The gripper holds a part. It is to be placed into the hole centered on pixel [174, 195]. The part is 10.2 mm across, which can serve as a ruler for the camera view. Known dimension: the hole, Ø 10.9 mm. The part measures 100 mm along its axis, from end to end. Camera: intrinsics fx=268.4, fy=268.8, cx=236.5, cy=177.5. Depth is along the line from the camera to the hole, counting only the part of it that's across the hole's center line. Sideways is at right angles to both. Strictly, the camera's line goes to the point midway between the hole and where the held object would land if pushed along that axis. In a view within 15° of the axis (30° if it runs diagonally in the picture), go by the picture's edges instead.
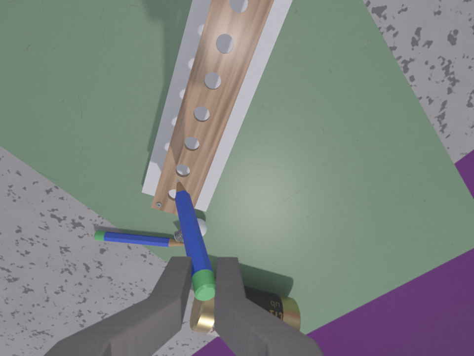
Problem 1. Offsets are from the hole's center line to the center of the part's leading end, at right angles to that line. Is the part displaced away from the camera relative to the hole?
No
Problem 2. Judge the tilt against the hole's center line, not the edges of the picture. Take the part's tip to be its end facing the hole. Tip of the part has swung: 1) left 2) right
1
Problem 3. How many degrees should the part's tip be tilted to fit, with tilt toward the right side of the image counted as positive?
16°
